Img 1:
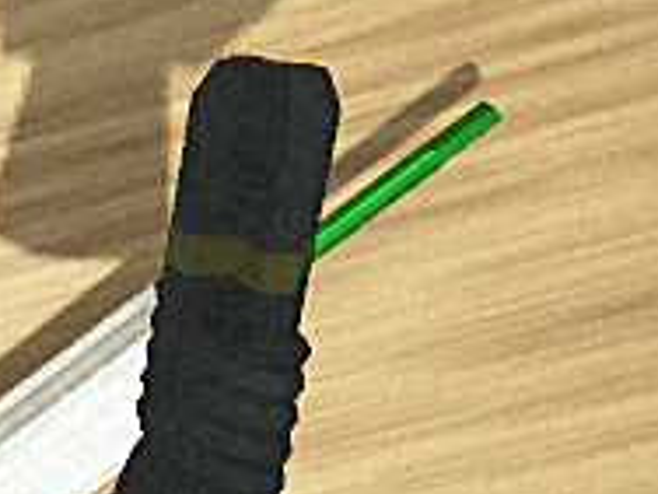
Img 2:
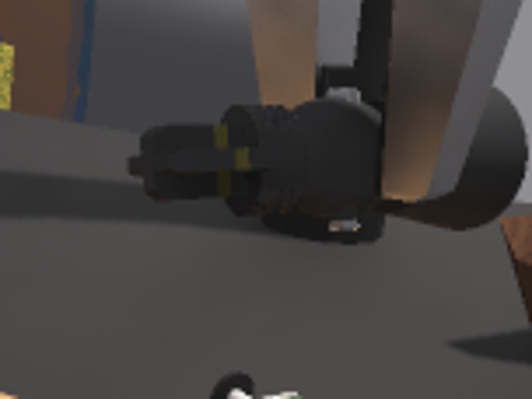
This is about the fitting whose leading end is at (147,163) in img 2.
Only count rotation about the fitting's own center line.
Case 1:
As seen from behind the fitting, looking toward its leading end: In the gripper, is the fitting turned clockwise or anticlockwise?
clockwise
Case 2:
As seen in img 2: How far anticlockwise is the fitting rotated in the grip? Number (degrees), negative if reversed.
11.2
